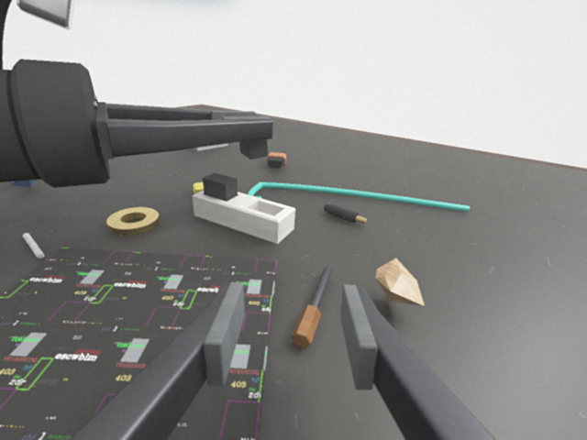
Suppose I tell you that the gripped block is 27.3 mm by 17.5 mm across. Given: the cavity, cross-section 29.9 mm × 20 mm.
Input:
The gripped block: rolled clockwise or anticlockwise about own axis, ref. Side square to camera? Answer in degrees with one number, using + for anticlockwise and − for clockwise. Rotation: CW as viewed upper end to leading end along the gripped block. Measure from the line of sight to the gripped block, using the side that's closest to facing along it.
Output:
20
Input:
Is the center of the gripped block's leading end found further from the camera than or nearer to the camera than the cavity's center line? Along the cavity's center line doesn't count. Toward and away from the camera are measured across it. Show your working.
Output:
Leading end at (254, 154), cavity at (266, 207)
Gap along the axis ≈ 37.8 mm
Pushed straight in, it lands at (254, 191)
Its miss has a component of 16.2 px further from the camera
Scale that way ≈ 0.43 px/mm
Offset = 16.2 / 0.43 = 37.7 mm
Final answer: Further
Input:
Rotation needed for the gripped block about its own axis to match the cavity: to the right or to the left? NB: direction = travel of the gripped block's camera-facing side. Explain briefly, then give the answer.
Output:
Across its leading end, its midline runs from (245, 156) to (262, 153)
Matched to the cavity, that would run from (248, 157) to (259, 152)
So it's rolled about 34° to the left
Final answer: Right
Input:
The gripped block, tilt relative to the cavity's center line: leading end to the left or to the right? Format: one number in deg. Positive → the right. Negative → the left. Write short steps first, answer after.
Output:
Leading end at (254, 154)
10 mm back along its center line: (252, 144)
If it were straight, that would be at (254, 144)
The difference has a component of 1.1 px to the left
At about 1.08 px/mm, that's 1.1 / 1.08 = 1.0 mm
Its upper end leans asin(1.0 / 10) = 6° that way, so its leading end points to the right
Final answer: 6
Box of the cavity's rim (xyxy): [246, 200, 285, 216]
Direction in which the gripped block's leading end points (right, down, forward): [0.04, 0.87, 0.49]
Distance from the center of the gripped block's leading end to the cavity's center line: 39.1 mm
